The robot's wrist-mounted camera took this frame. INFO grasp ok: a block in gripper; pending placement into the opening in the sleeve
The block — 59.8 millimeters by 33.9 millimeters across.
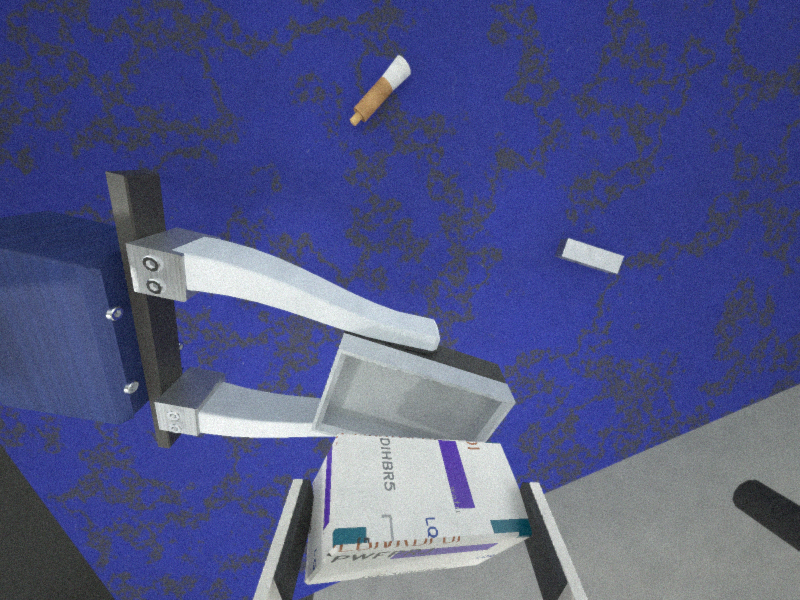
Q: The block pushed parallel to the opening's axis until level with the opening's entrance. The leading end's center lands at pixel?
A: x=406, y=430

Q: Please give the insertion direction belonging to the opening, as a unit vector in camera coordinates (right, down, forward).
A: [0.01, -0.45, 0.89]

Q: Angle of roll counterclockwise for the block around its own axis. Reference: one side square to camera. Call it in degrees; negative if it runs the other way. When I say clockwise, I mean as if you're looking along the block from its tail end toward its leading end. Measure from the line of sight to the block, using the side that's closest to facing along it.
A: -27

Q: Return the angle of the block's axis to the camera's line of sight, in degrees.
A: 68

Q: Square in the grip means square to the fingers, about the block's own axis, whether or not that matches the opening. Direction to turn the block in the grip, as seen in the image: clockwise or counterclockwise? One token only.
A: counterclockwise

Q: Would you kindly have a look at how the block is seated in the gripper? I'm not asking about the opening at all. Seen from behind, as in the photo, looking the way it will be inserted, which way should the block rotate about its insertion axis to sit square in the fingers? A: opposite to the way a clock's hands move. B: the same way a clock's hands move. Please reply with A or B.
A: A

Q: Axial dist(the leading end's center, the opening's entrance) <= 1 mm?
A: No

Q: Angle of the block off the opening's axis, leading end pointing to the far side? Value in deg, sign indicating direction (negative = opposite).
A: -12

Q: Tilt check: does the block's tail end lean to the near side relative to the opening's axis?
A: No

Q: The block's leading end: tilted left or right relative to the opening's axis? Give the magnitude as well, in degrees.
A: 8° left

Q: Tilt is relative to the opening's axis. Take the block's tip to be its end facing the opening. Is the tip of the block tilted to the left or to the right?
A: The tip is tilted to the left.

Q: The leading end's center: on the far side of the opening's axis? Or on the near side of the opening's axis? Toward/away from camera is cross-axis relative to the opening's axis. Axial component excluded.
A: Far side

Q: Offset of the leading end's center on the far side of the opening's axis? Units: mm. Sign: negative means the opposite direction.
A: 7.6

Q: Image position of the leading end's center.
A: x=407, y=460

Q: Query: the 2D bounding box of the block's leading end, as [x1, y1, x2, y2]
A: [315, 433, 496, 480]

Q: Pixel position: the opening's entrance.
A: x=409, y=417

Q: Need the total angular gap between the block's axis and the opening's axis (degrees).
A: 14
